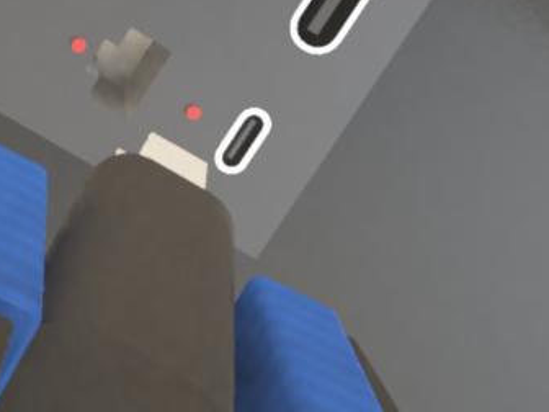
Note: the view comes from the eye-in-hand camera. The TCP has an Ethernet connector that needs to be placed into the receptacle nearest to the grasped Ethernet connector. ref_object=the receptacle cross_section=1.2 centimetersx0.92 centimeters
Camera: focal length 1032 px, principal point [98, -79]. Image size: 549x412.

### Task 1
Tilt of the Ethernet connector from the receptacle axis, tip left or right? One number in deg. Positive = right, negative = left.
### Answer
8

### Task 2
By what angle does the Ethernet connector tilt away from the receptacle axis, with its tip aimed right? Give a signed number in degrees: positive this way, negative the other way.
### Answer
8

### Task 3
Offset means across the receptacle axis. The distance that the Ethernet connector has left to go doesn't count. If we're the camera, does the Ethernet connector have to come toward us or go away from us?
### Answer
toward us

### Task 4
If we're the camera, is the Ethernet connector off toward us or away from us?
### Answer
away from us

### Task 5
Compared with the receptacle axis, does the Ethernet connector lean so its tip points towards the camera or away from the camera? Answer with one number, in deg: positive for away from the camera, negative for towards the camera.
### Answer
7

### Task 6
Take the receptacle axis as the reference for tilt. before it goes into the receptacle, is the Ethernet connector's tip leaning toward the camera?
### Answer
no

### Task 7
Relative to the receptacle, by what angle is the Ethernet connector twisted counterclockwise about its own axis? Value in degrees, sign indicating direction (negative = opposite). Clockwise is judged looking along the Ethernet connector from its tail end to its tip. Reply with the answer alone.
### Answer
3

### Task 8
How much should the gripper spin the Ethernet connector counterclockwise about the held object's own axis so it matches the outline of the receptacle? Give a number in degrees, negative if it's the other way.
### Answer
-3

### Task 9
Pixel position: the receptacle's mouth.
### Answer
[129, 74]

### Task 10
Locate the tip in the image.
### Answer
[153, 193]

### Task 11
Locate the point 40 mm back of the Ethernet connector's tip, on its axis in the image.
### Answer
[106, 384]

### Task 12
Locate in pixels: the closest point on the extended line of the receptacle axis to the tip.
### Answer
[151, 187]

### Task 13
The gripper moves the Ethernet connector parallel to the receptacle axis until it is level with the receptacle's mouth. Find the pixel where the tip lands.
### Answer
[130, 78]
